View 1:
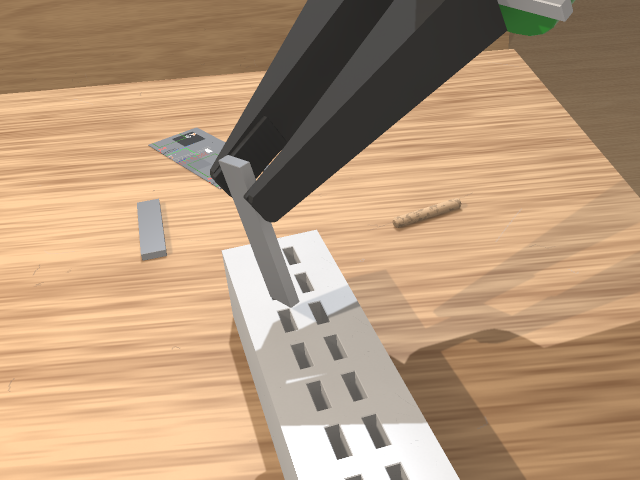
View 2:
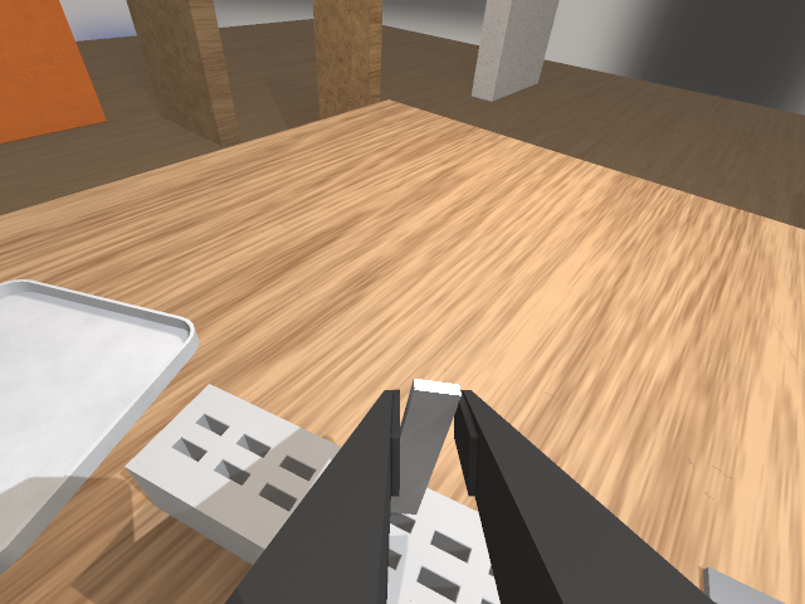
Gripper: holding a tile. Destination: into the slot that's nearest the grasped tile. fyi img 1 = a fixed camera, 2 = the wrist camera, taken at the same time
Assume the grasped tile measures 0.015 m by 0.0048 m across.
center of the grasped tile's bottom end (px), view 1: (284, 299)
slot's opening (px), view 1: (287, 319)
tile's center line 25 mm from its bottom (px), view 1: (267, 252)
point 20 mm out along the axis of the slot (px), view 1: (282, 282)
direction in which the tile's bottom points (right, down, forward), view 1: [0.26, 0.82, 0.51]
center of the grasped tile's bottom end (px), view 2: (397, 507)
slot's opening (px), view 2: (395, 518)
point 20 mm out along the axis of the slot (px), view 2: (398, 497)
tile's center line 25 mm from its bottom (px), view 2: (410, 469)
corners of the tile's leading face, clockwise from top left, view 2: (379, 500), (415, 503), (416, 515), (379, 511)
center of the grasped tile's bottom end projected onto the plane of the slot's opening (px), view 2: (396, 518)
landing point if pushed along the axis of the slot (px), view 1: (287, 319)
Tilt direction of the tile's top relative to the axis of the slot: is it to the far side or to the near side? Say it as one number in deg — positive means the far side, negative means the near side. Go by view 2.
9
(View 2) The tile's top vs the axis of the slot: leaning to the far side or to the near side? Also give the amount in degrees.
9° to the far side
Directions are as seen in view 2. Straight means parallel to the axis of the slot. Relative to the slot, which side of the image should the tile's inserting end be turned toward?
Right
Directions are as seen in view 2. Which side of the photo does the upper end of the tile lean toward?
The right.
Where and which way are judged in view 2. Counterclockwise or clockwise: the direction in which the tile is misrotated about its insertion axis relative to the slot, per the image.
counterclockwise
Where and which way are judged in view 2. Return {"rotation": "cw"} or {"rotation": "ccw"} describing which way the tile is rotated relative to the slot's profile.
{"rotation": "ccw"}
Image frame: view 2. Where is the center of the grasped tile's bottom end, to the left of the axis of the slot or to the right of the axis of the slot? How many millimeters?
0 mm
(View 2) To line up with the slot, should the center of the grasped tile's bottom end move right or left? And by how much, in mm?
0 mm
